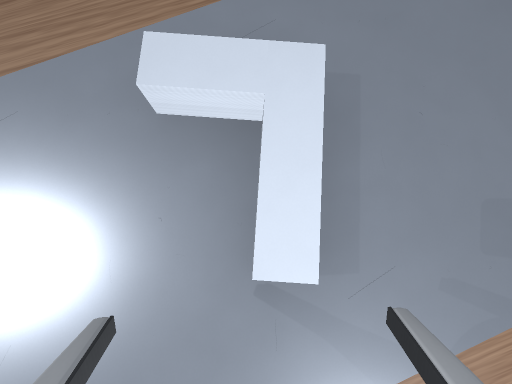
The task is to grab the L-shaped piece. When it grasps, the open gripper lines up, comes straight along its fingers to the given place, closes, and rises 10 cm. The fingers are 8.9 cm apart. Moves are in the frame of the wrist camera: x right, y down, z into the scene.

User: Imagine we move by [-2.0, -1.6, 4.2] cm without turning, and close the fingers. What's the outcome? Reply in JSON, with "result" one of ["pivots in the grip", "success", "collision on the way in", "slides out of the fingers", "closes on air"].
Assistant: {"result": "collision on the way in"}
